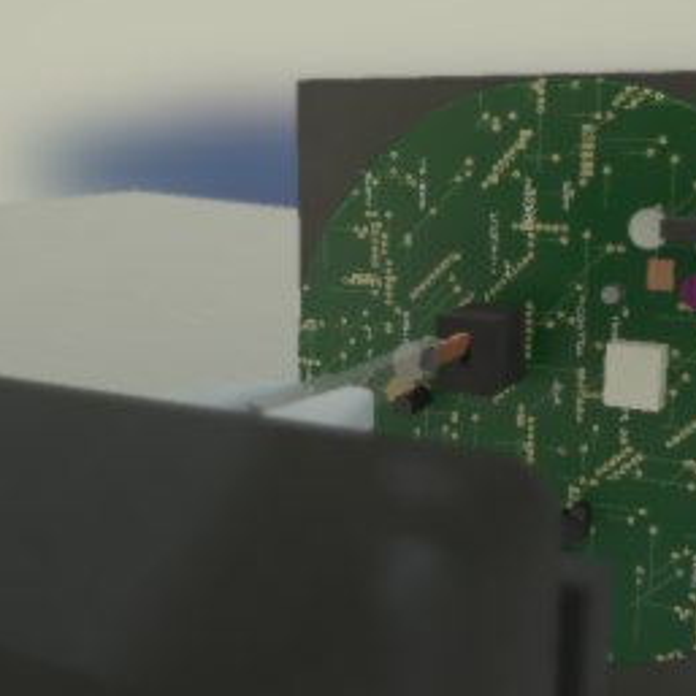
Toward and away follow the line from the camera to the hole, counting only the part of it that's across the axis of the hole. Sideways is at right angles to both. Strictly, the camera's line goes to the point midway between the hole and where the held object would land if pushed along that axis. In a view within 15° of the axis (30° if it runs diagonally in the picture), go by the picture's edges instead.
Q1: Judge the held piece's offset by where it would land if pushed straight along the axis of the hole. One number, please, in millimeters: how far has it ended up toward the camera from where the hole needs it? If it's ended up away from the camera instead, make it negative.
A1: +3 mm

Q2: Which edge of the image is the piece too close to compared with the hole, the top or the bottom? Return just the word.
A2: top
